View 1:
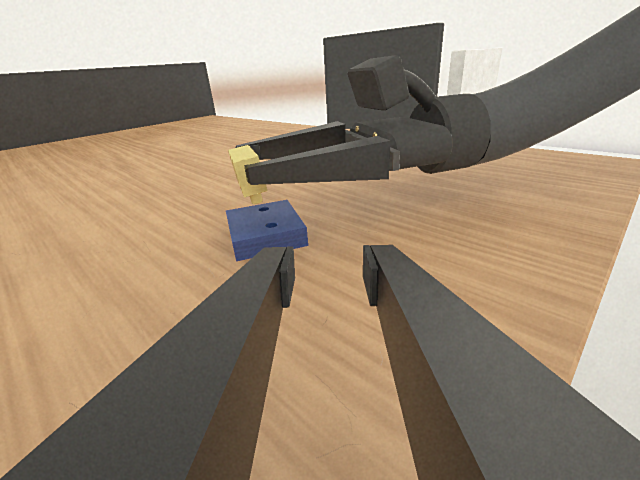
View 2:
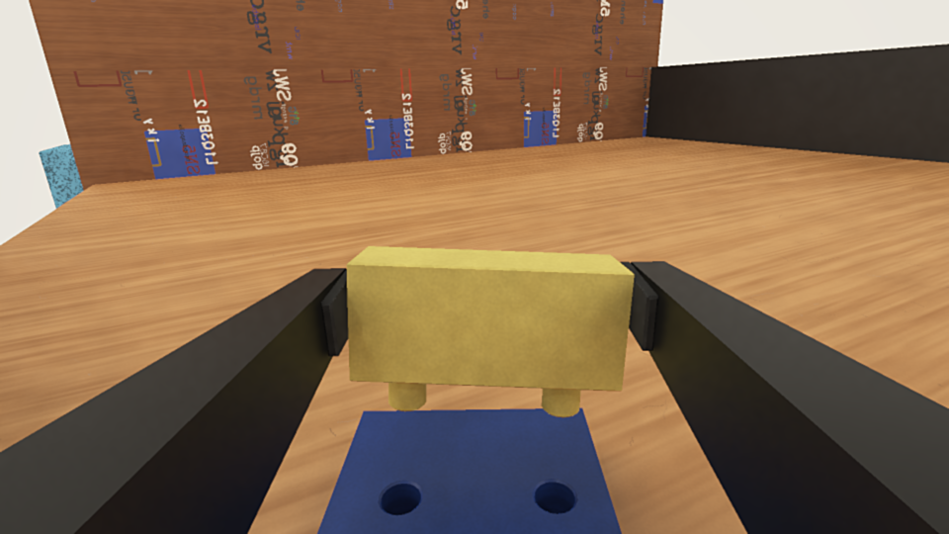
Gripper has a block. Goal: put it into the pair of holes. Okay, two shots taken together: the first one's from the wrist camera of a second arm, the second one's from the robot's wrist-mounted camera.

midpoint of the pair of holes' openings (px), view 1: (267, 216)
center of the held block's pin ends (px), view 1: (254, 195)
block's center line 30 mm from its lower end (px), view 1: (243, 159)
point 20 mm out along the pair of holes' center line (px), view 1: (263, 194)
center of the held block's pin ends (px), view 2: (483, 405)
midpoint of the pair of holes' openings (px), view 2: (477, 496)
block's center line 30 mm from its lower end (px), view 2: (488, 282)
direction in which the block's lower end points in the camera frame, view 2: [-0.03, 0.98, 0.21]
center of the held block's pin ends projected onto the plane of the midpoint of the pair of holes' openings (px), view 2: (485, 471)
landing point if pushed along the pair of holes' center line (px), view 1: (257, 217)

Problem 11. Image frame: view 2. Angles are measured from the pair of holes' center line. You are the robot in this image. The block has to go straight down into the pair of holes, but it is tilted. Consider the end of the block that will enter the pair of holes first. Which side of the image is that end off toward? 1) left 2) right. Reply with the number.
1

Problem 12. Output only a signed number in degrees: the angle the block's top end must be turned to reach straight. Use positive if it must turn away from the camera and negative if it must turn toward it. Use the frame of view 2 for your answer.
-6

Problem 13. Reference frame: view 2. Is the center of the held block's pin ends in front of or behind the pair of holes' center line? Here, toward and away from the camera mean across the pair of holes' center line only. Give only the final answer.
behind

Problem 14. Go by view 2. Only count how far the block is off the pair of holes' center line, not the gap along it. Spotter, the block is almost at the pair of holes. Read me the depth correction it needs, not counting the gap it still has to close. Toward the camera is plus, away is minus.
+8 mm

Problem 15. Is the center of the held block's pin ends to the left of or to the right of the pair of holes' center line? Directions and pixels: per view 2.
right

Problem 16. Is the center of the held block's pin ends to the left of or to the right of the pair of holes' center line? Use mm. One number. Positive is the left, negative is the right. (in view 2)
-2

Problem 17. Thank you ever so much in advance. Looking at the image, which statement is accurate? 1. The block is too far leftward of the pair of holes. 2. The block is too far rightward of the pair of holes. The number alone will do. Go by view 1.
1

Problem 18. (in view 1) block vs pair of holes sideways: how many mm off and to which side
8 mm, left
